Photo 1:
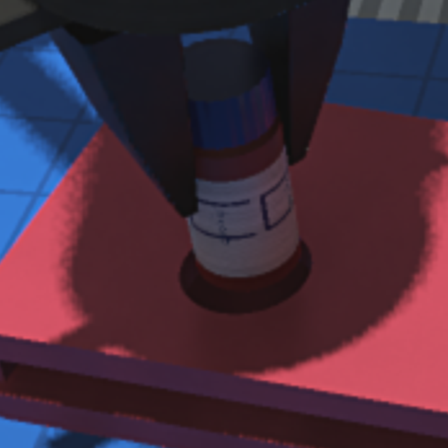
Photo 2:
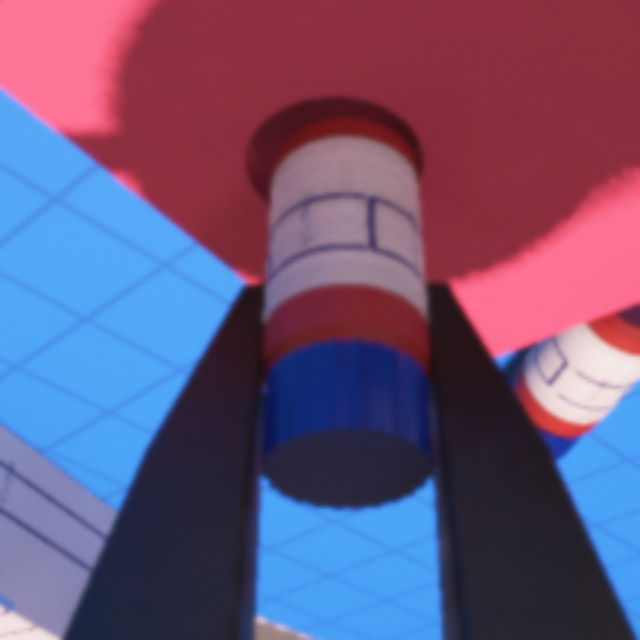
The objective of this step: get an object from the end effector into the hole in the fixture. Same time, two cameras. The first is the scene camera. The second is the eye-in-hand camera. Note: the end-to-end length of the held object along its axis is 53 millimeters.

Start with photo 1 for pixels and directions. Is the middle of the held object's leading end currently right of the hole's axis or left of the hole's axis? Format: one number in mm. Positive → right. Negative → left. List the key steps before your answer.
Leading end at (250, 262), hole at (246, 268)
Gap along the axis ≈ 0.2 mm
Pushed straight in, it lands at (250, 262)
Its miss has a component of 5.3 px right
Scale that way ≈ 4.82 px/mm
Offset = 5.3 / 4.82 = 1.1 mm
So: +1.1
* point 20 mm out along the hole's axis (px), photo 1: (232, 198)
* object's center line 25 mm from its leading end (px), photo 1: (234, 174)
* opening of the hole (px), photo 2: (334, 164)
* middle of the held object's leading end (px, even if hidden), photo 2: (344, 161)
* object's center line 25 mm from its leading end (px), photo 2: (345, 289)
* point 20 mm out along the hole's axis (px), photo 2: (334, 263)
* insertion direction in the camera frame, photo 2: [0.00, -0.73, 0.68]
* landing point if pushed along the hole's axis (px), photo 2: (344, 160)
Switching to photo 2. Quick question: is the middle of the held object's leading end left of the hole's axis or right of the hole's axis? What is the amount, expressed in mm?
1.6 mm right
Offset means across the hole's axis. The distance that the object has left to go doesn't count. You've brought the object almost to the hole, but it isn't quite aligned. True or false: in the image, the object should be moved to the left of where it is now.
True
